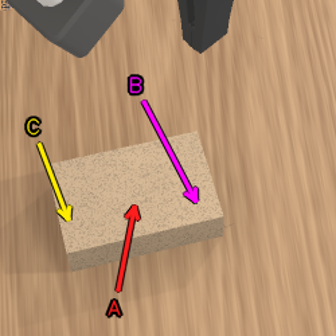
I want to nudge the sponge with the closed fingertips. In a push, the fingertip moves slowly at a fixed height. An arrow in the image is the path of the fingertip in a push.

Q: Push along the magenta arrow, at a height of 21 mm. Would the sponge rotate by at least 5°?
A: Yes
